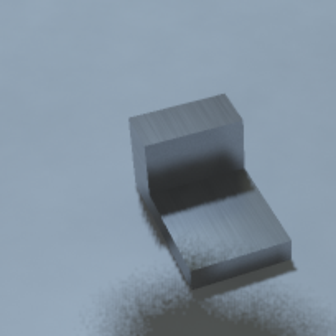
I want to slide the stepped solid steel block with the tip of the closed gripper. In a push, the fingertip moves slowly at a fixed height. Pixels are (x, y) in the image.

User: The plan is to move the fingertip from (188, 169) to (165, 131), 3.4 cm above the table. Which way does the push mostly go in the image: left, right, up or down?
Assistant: up

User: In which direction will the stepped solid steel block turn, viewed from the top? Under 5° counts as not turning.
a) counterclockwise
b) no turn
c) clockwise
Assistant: c
